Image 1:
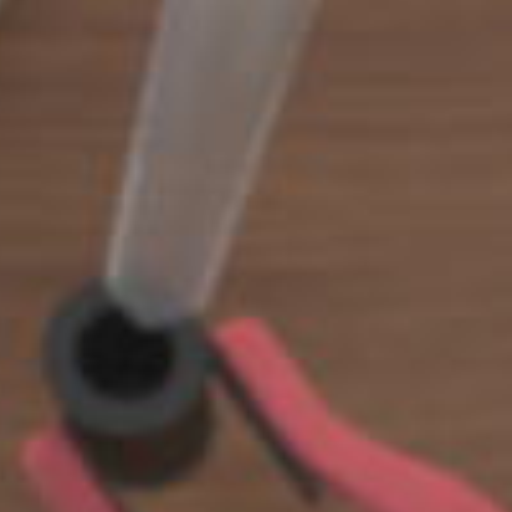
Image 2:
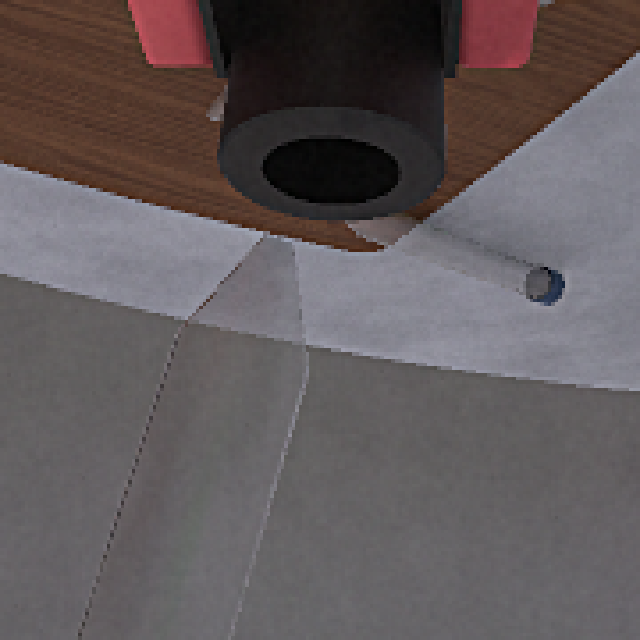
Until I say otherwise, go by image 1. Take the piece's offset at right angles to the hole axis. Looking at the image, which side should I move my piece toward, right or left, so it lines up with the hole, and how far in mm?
Left, 3.0 mm
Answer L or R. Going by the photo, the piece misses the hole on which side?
R
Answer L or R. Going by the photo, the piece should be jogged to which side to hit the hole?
L
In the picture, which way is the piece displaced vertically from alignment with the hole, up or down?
Up
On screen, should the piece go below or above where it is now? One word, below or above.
below
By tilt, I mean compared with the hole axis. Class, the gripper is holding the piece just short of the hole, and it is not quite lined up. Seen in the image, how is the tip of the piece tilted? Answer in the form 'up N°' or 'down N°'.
down 12°
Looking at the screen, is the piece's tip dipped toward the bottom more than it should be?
Yes
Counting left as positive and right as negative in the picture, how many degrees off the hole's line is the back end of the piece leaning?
-8°
